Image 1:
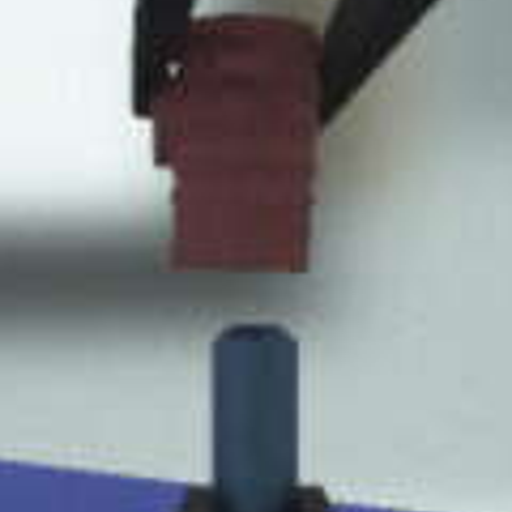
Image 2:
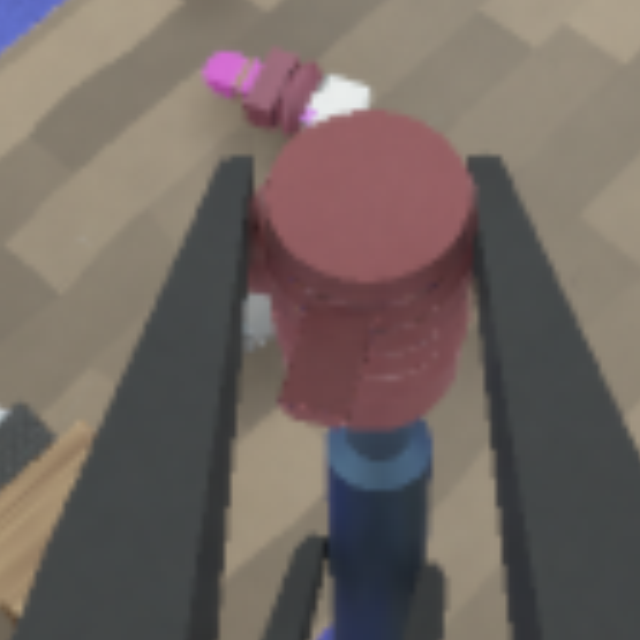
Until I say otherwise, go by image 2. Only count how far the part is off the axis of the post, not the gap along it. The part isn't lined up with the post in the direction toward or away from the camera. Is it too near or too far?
Too far
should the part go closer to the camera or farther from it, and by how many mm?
closer to the camera, 4.4 mm
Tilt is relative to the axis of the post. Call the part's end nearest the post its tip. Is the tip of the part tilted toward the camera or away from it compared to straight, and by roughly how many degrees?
Away from the camera, 9°
